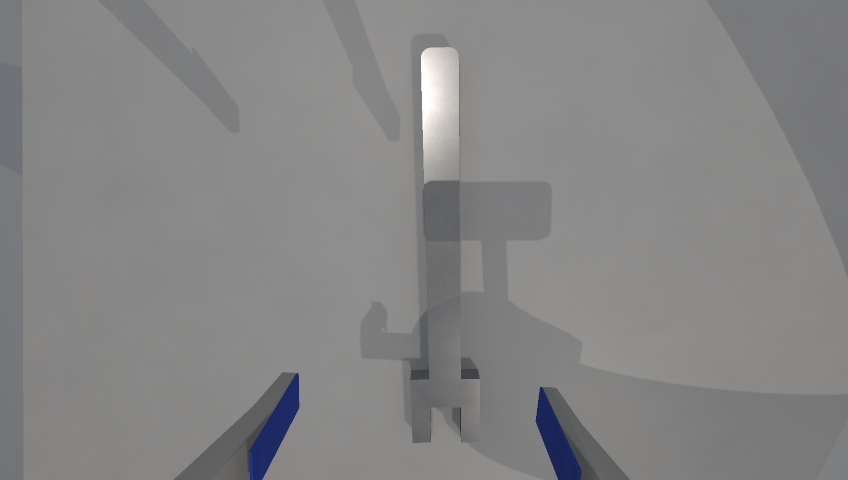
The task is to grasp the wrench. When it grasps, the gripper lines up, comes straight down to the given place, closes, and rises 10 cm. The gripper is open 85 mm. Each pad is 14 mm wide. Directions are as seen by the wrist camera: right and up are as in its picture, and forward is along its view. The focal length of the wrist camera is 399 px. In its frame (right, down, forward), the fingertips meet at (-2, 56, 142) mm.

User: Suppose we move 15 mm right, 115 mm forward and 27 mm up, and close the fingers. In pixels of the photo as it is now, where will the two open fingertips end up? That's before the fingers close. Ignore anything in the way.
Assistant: (377, 281) and (509, 288)

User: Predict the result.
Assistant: It's held firmly, and lifts cleanly.
